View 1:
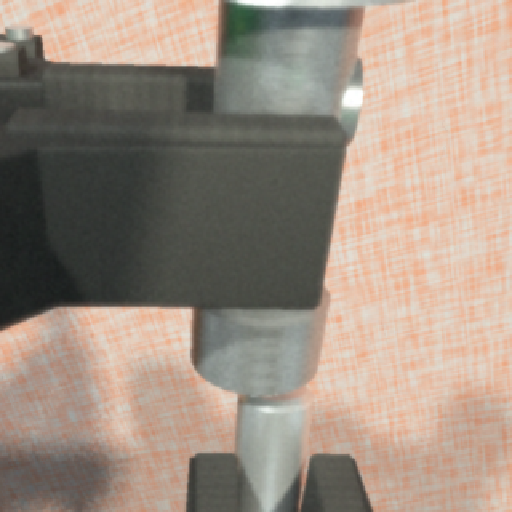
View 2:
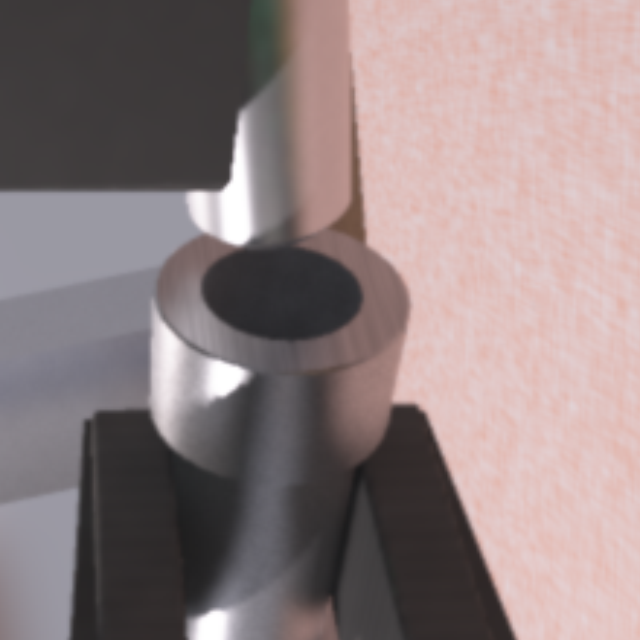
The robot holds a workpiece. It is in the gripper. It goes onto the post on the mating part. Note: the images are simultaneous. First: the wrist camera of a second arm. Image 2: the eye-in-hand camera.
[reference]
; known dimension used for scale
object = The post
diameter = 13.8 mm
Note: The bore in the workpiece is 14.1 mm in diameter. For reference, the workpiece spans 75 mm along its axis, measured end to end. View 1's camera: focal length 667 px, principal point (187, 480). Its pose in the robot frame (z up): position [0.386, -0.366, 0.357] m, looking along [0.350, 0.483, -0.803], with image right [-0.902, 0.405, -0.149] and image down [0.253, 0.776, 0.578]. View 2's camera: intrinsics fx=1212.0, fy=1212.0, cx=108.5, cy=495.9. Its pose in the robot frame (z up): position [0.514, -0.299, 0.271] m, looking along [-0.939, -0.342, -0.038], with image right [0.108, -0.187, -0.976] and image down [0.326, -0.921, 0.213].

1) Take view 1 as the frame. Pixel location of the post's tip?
(276, 386)
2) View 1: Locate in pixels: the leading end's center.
(254, 359)
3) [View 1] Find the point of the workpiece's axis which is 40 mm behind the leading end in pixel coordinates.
(280, 105)
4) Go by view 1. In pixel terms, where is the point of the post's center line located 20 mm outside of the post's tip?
(287, 275)
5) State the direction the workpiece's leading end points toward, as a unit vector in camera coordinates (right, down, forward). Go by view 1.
[-0.02, 0.74, 0.68]
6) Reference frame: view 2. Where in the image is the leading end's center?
(281, 290)
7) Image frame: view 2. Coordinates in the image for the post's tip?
(270, 213)
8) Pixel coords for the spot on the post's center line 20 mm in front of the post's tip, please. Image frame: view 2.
(281, 388)
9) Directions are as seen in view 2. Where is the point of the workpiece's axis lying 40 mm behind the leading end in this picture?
(246, 587)
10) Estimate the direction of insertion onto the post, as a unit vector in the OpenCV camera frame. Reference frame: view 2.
[-0.15, -0.69, -0.71]
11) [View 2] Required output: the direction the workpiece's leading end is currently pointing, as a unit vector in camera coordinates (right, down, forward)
[-0.01, -0.70, -0.71]
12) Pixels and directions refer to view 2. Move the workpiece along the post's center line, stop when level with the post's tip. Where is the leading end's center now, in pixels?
(278, 241)
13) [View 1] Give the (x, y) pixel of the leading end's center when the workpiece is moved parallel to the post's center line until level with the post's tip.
(252, 386)
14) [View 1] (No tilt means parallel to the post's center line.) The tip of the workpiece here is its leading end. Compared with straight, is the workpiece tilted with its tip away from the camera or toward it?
It's tilted with its tip away from the camera.
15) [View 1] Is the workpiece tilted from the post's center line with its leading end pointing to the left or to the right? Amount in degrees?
Left, 1°
